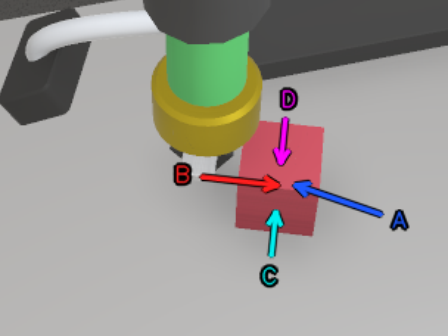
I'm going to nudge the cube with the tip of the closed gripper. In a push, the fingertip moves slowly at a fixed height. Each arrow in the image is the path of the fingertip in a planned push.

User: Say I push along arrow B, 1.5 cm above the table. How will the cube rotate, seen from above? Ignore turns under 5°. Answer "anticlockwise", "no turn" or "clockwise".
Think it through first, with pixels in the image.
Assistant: The push goes from (202, 176) to (277, 185).
In the image, it goes mostly right.
The center of mass is at (279, 177). Projected to the push's height, it's at (278, 186).
The push's line passes through the center of mass.
Pushing right, through the center of mass, slides it with almost no turn.
Answer: no turn
